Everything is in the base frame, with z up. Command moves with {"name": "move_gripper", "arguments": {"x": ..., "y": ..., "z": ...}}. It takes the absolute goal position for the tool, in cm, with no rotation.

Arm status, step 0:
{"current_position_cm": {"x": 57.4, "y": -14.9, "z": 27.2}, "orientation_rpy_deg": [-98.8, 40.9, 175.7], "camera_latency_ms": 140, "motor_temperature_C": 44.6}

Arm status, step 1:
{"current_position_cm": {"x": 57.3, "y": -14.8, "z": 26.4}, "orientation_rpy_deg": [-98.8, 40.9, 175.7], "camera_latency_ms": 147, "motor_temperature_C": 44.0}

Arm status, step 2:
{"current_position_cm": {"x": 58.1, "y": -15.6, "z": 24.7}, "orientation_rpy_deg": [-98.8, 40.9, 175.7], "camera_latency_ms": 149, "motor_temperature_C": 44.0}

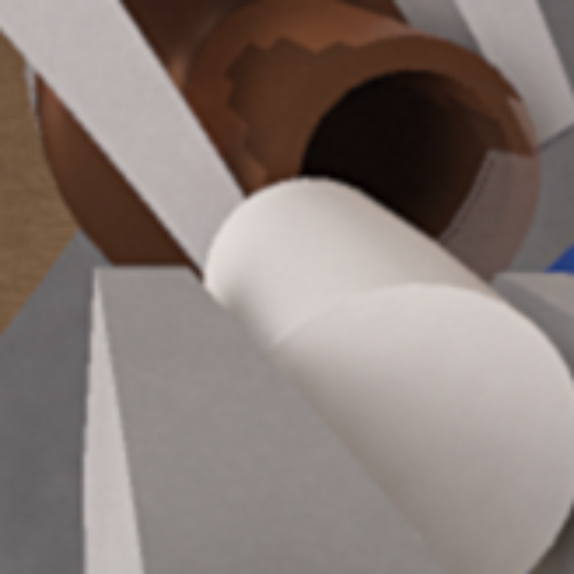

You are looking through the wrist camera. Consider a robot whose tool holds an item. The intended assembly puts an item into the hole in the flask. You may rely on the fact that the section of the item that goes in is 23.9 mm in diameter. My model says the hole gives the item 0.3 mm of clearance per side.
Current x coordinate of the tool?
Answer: 58.1 cm
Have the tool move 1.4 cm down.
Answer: {"name": "move_gripper", "arguments": {"x": 58.1, "y": -15.6, "z": 23.3}}
